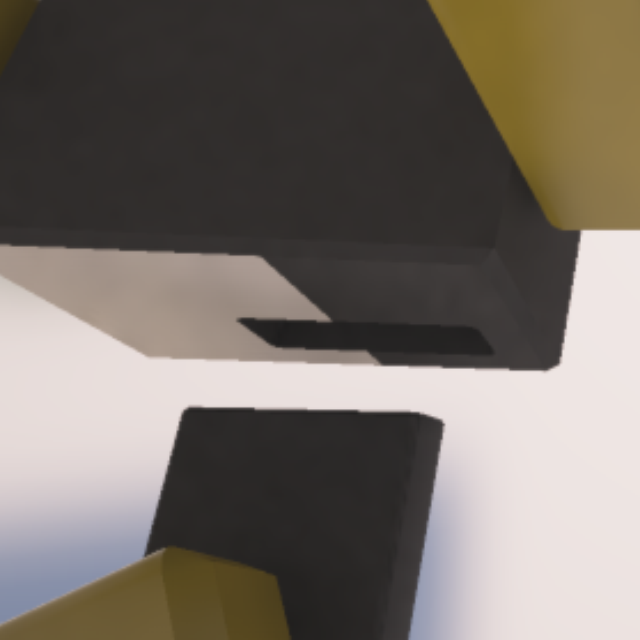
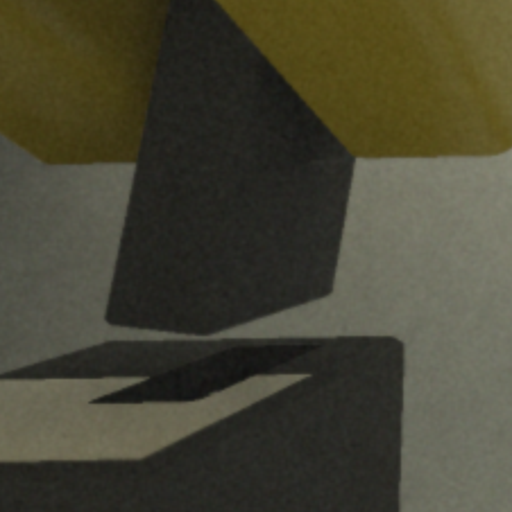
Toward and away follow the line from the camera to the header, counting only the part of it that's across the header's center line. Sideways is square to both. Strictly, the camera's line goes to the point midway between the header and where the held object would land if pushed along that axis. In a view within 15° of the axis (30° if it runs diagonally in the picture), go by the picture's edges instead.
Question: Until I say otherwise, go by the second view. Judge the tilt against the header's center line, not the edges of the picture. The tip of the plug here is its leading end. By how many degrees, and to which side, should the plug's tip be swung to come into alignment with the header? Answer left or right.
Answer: 7 degrees, right

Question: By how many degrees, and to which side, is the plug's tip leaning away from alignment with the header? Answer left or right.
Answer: 7 degrees, left

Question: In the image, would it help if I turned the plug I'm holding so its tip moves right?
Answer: Yes

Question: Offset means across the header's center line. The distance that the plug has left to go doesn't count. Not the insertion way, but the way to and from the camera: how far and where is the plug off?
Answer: 3.9 mm too close to the camera

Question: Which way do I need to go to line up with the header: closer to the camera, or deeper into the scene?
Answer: Deeper into the scene.

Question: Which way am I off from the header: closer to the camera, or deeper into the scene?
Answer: Closer to the camera.
